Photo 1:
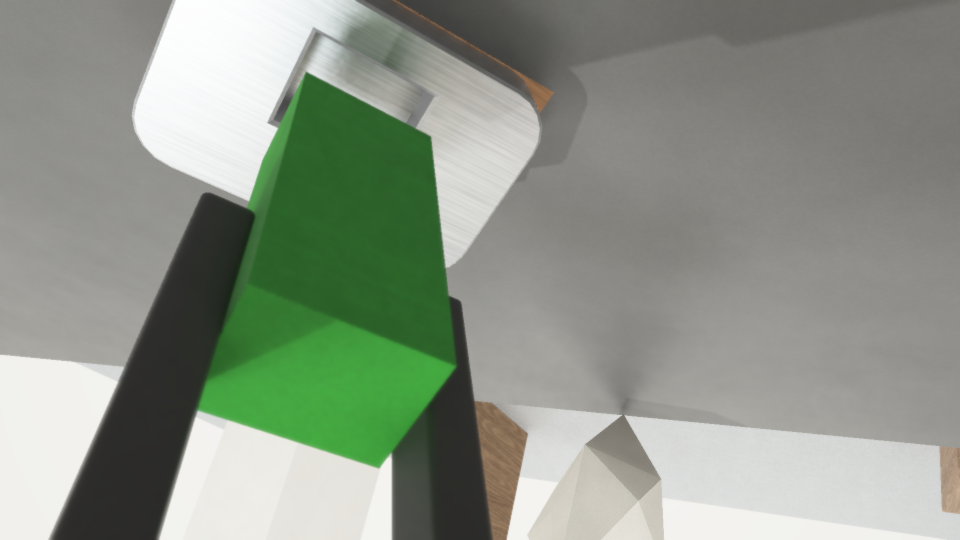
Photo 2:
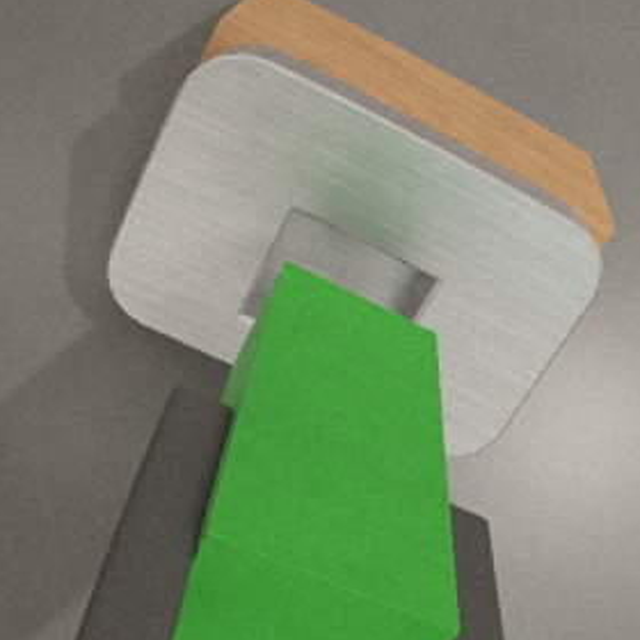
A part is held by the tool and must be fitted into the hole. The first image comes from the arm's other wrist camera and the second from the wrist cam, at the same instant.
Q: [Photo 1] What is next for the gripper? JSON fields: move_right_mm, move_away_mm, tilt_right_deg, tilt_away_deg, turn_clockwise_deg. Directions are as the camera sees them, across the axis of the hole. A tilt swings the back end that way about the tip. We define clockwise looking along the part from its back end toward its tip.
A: {"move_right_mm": 0.4, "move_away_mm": 0.1, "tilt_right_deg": 0, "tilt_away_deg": 0, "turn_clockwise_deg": 0}
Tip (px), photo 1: [347, 147]
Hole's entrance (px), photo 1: [353, 109]
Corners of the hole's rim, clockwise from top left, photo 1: [315, 33], [434, 97], [387, 177], [272, 121]
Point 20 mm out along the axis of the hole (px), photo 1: [349, 151]
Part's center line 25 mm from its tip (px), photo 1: [339, 216]
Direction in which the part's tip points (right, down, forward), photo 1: [-0.10, -0.56, 0.82]
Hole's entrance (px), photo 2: [337, 298]
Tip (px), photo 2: [333, 348]
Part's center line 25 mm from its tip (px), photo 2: [320, 436]
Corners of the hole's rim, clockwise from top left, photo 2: [294, 211], [437, 282], [378, 379], [241, 315]
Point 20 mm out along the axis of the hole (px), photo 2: [329, 352]
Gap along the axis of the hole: 18.7 mm
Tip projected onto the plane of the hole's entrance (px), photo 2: [340, 299]
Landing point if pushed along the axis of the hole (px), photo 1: [351, 108]
